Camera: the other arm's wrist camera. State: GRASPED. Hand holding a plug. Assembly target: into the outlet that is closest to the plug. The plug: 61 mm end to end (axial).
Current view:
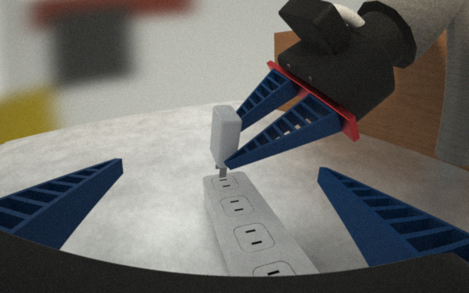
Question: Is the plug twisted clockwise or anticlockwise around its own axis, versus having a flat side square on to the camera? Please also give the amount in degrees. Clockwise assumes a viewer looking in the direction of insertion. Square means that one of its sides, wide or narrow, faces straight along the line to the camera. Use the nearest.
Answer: Can't tell exactly from this view: somewhere between 6° anticlockwise and 37° anticlockwise. I'd look again from closer, or from another side.

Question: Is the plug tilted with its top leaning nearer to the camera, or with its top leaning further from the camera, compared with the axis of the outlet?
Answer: nearer

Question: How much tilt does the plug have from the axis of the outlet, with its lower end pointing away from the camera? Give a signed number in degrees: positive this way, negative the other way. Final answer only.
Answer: 14

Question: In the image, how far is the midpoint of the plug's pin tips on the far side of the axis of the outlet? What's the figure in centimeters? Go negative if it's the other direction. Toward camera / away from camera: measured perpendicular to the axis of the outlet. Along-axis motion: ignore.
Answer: -0.07

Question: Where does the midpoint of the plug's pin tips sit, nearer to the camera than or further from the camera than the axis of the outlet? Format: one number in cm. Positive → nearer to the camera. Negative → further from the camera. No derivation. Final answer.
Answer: 0.07

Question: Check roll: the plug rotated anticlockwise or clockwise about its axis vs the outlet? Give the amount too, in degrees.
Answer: Hard to tell from this view: somewhere between 24° clockwise and 7° anticlockwise. A closer look or another angle would help.

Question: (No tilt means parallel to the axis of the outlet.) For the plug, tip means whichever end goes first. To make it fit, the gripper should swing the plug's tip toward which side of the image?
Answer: Right

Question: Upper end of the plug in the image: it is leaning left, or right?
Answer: right
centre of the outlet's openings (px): (224, 182)
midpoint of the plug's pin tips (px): (220, 172)
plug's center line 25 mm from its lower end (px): (222, 150)
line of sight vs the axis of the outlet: 62°
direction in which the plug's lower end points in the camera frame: [-0.12, 0.83, 0.55]
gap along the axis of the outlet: 1.11 cm
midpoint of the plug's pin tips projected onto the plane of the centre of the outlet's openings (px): (221, 183)
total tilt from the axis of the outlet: 16°
